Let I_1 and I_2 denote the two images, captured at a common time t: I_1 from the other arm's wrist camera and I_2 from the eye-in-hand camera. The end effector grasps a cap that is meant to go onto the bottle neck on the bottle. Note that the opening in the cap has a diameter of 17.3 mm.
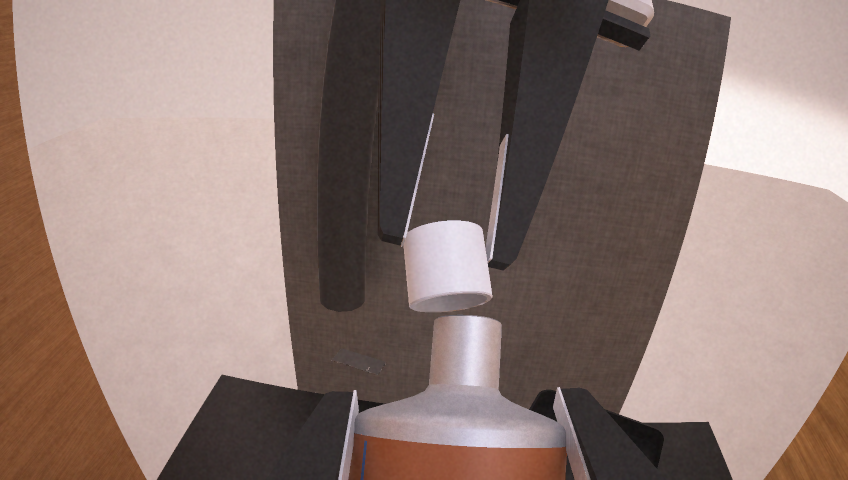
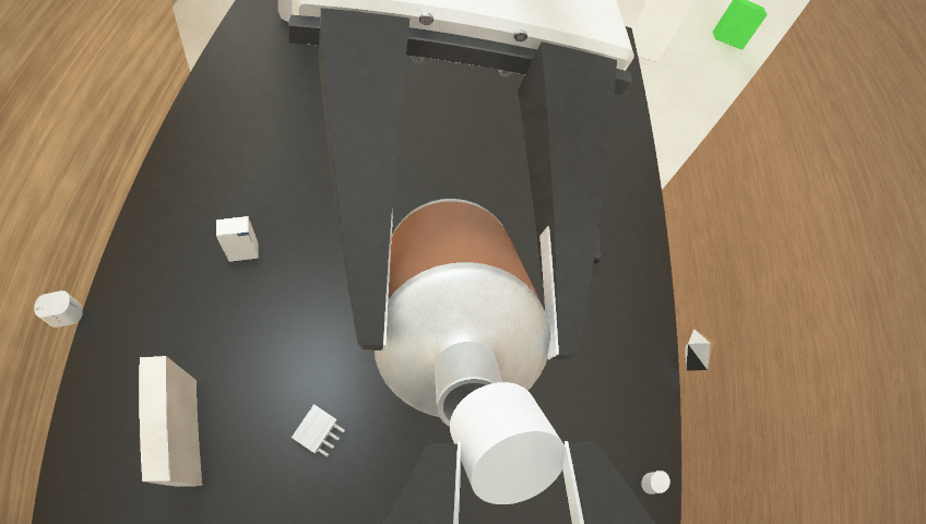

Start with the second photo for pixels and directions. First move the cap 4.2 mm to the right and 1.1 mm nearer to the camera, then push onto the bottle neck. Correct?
Not yet. That move goes the wrong way. Tilt the cap's back end 10.7° to the left, pivoting on its leading end. Shift the cap 4.2 mm to the left and 1.1 mm nearer to the camera. Then guide it straight on.

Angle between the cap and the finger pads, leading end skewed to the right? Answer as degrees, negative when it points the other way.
-16.8
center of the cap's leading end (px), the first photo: (451, 303)
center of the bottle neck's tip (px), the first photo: (467, 322)
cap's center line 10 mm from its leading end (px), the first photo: (446, 263)
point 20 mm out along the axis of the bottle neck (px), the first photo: (472, 244)
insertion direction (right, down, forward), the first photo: [-0.09, 0.92, -0.38]
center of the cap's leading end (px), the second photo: (493, 418)
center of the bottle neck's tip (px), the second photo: (471, 406)
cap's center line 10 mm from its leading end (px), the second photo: (508, 447)
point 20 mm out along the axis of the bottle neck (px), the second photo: (481, 467)
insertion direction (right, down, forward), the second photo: [-0.08, -0.37, 0.92]
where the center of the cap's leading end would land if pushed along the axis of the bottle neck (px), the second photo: (490, 406)
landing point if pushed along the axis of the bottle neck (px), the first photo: (449, 320)

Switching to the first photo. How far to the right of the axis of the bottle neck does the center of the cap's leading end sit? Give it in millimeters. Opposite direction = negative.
-4.3

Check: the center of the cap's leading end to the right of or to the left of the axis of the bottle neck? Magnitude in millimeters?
4.3 mm left
